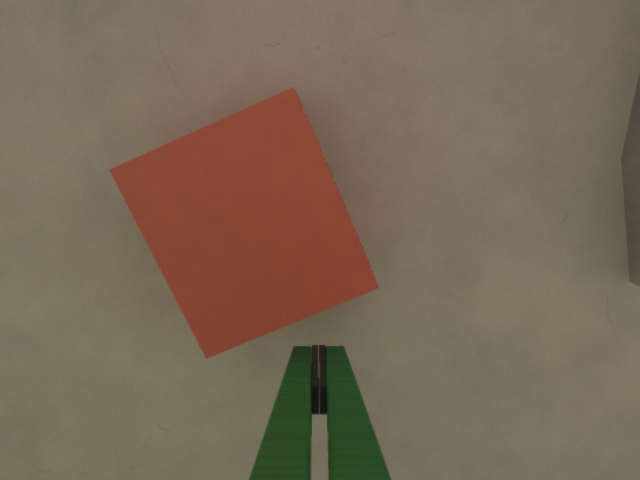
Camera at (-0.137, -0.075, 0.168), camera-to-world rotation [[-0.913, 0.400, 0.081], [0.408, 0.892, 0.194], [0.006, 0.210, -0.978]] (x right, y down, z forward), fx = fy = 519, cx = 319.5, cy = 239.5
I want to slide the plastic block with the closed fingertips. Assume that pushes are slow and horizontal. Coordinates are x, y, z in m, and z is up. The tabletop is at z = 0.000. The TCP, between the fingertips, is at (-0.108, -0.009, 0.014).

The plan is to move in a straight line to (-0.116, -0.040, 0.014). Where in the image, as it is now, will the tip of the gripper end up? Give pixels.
(303, 261)

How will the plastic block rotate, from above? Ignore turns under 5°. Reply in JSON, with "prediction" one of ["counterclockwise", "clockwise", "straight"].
{"prediction": "counterclockwise"}
